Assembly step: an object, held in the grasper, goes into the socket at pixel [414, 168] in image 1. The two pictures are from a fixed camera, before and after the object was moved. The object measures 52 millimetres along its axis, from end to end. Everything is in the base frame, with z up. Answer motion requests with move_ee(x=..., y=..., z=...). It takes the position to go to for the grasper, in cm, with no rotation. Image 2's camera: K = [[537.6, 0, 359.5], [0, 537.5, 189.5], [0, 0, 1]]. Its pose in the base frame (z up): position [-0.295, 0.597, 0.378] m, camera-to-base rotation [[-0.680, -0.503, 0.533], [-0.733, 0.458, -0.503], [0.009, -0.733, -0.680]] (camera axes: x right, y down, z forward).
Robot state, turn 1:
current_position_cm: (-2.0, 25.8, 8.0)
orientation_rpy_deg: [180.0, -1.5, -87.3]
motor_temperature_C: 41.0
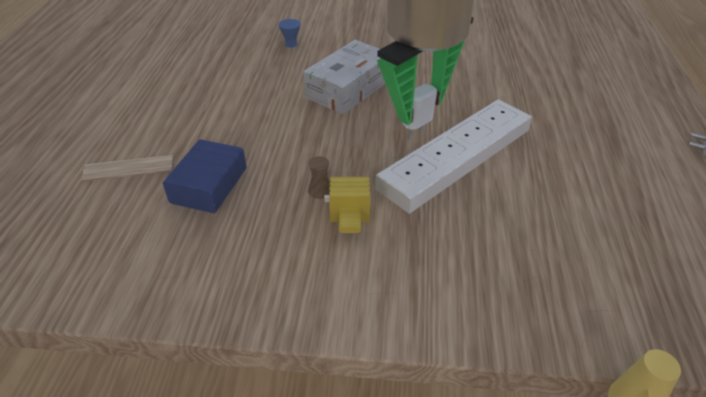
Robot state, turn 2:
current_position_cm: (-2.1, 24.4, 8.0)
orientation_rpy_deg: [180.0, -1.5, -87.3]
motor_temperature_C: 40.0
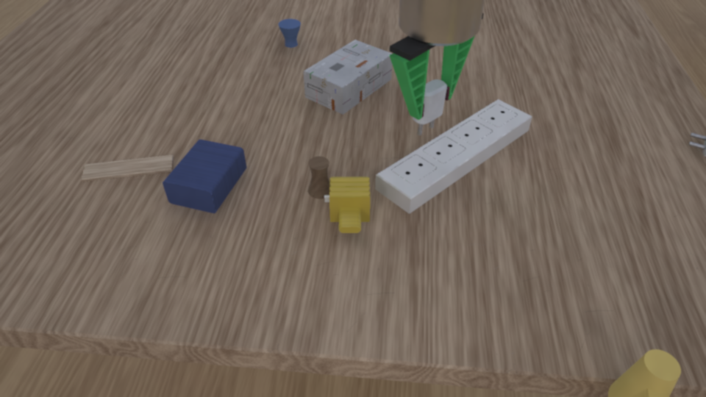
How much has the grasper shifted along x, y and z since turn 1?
(-0.1, -1.4, 0.0)
